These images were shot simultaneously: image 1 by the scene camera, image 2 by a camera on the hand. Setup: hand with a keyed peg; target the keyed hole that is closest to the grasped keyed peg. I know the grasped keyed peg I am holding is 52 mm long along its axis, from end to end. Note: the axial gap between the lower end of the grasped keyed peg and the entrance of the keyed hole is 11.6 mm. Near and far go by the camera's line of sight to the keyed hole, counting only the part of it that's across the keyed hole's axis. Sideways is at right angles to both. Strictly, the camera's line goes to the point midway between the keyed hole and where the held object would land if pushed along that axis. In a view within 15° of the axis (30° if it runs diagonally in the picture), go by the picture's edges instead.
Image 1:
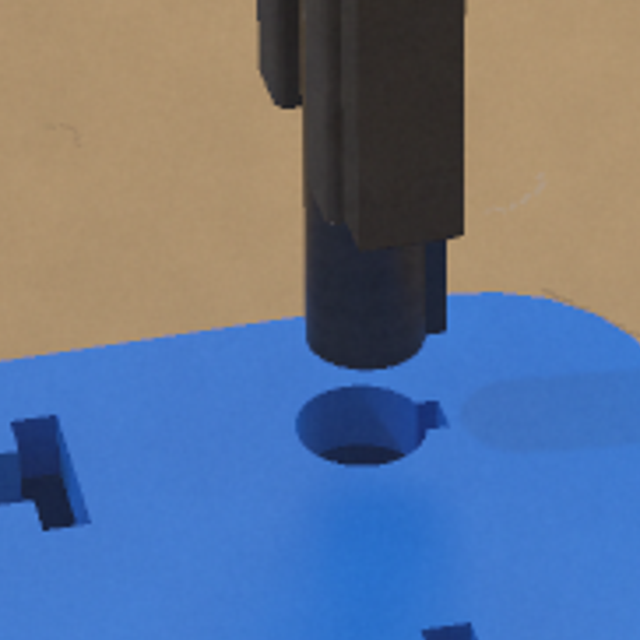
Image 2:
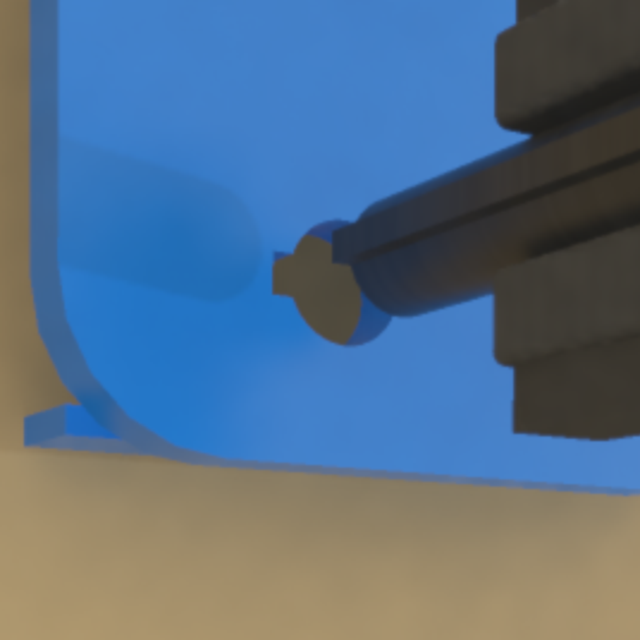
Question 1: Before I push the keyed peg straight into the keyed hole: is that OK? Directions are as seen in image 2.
Yes. It's lined up and straight, so push it straight in.
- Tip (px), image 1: (365, 334)
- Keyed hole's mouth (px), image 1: (361, 425)
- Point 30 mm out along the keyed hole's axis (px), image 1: (358, 179)
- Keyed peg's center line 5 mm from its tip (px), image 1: (364, 293)
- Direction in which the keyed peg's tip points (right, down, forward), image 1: [0.15, 0.82, 0.56]
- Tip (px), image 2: (400, 257)
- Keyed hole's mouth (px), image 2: (344, 283)
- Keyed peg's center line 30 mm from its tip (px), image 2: (590, 191)
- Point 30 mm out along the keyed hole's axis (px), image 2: (514, 223)
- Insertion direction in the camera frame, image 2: [-0.57, -0.02, 0.82]
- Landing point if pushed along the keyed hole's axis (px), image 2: (341, 279)
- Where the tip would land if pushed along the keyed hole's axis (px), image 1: (366, 427)
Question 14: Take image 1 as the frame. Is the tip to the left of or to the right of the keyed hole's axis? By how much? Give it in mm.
0 mm
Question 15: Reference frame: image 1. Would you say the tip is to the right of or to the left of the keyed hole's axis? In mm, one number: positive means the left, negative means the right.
0
